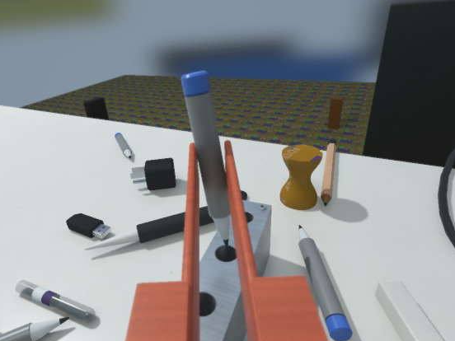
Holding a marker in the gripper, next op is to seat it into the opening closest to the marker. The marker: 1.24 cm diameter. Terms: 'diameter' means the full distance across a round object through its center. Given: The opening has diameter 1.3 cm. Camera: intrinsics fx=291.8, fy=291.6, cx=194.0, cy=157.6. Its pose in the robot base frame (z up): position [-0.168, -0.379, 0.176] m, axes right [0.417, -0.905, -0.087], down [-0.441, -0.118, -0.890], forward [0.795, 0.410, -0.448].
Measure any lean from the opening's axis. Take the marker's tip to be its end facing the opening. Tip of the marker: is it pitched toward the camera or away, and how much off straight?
Toward, 7°

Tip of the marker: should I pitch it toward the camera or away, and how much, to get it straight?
Away, 7°

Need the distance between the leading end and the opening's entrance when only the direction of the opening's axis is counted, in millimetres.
10.8 mm

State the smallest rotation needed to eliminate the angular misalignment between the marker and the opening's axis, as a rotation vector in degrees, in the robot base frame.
[9, -4, 0]

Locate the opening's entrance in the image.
(226, 253)

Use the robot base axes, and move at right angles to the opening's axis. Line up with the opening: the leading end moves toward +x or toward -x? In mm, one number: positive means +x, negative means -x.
5.0

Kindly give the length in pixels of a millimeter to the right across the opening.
1.7

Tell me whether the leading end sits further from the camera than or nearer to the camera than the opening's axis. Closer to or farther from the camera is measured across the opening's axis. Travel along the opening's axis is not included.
nearer

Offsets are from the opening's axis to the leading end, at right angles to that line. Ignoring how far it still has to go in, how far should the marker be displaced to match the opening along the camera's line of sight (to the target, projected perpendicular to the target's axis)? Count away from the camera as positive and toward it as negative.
+5.6 mm

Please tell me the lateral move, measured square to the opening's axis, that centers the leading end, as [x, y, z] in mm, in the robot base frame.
[5.0, 2.6, 0.0]

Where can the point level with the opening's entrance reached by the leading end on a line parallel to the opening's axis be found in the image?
(227, 260)

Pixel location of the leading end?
(227, 246)

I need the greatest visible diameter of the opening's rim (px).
22 px

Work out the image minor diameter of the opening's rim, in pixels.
16 px

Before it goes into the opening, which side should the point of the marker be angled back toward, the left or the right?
It should be angled back toward the left.

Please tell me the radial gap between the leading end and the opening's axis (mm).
5.6 mm
